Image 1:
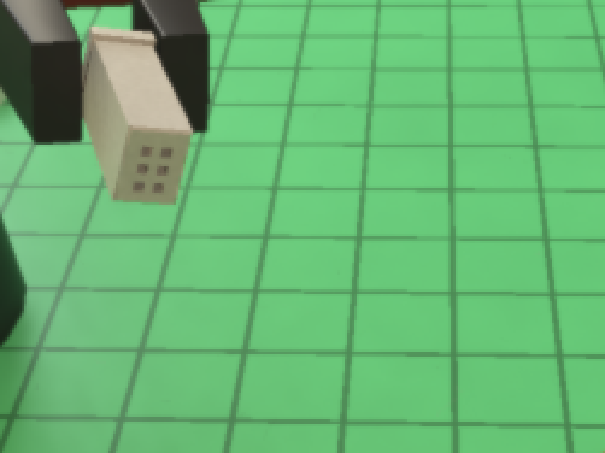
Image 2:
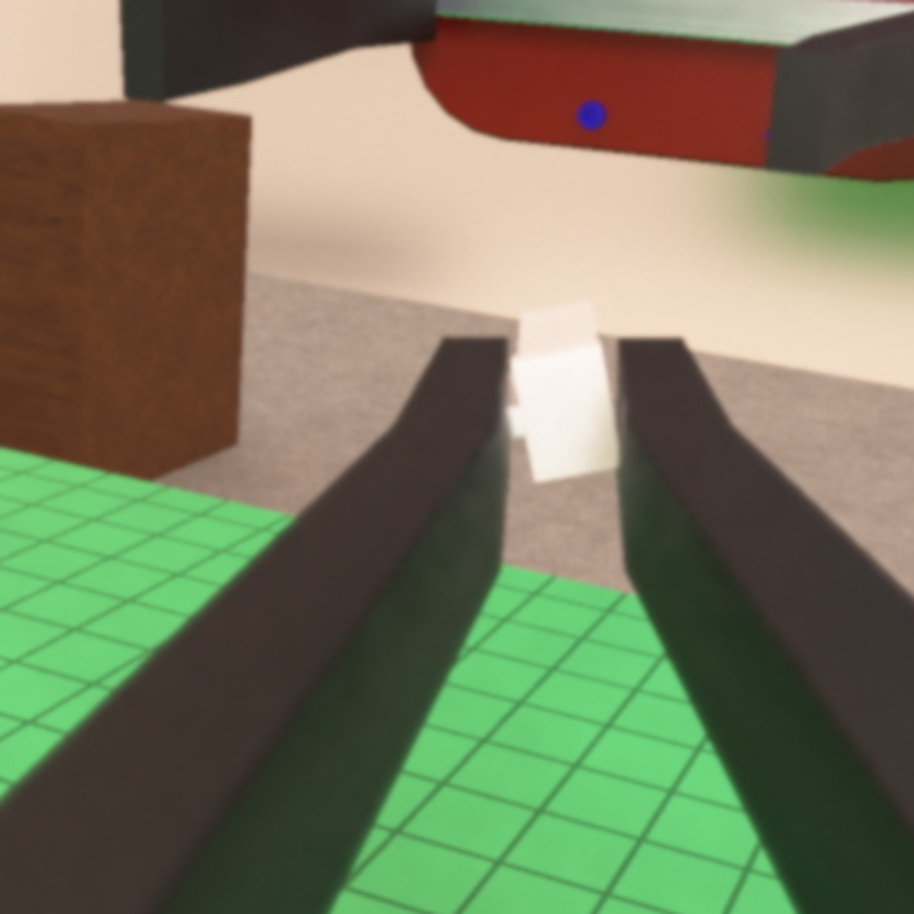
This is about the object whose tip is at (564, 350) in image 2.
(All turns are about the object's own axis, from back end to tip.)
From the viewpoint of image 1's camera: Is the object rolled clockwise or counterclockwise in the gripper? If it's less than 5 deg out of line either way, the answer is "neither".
clockwise

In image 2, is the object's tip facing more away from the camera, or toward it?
away

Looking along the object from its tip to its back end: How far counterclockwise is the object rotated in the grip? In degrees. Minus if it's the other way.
-10

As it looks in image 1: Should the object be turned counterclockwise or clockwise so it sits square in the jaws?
counterclockwise
